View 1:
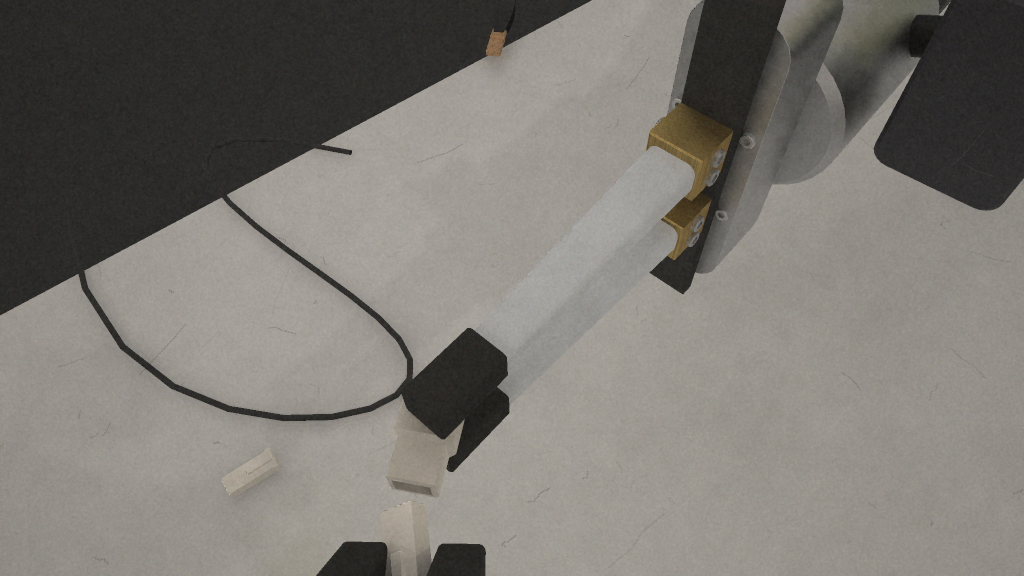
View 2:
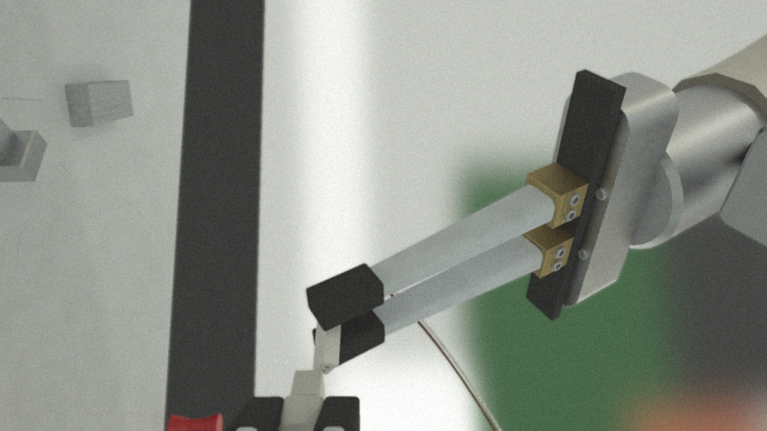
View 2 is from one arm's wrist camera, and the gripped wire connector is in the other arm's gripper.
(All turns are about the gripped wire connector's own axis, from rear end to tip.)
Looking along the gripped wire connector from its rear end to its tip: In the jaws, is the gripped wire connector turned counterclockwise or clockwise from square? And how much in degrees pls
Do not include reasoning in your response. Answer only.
counterclockwise, 31 degrees
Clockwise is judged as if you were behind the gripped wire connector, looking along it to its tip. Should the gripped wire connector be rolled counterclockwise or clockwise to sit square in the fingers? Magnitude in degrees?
clockwise, 31 degrees
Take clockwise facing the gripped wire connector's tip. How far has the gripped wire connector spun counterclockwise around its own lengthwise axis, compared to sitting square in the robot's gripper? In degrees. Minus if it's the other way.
-31
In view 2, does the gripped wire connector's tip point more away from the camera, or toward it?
toward
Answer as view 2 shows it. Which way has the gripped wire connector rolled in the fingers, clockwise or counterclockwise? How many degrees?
clockwise, 31 degrees
